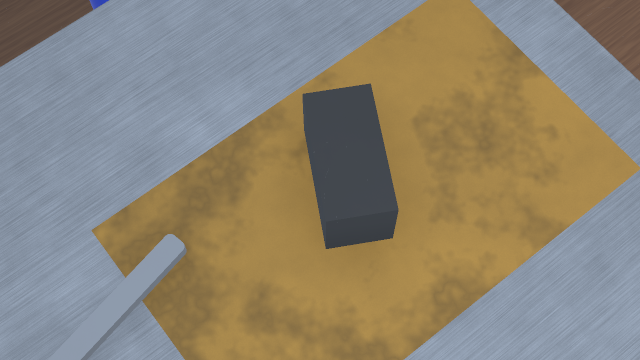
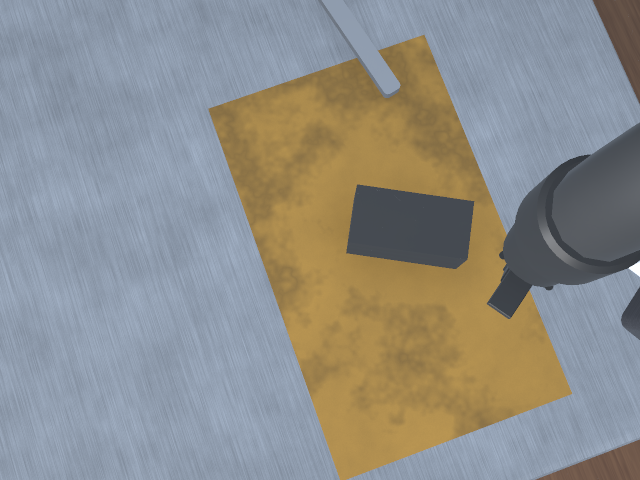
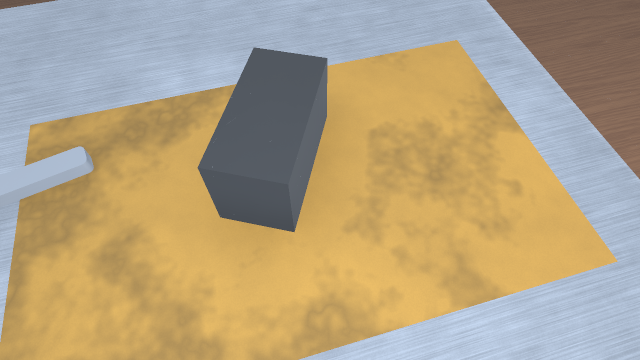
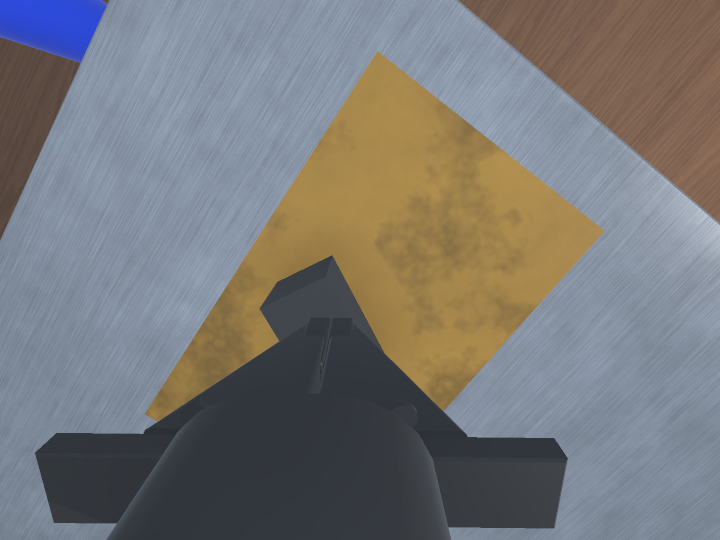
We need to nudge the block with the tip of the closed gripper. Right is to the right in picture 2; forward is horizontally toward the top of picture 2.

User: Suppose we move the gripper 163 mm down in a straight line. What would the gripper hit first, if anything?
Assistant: Nothing
